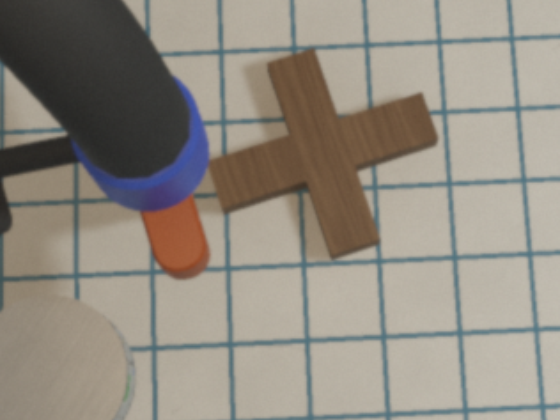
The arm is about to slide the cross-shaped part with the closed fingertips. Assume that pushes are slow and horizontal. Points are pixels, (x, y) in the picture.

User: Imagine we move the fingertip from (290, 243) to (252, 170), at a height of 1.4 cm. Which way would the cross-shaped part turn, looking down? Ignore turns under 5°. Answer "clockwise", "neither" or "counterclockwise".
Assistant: clockwise
